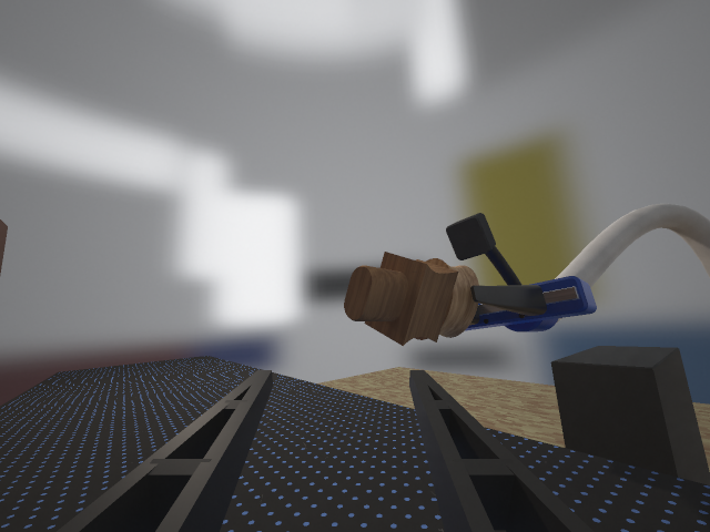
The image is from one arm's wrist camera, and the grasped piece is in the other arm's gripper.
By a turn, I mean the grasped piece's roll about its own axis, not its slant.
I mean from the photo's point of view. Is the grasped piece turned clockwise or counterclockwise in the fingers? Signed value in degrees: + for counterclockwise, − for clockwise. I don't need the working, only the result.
-30.7

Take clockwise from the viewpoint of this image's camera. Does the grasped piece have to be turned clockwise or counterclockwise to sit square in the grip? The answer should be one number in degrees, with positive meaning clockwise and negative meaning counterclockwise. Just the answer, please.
-30.7

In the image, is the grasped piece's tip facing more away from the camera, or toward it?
toward
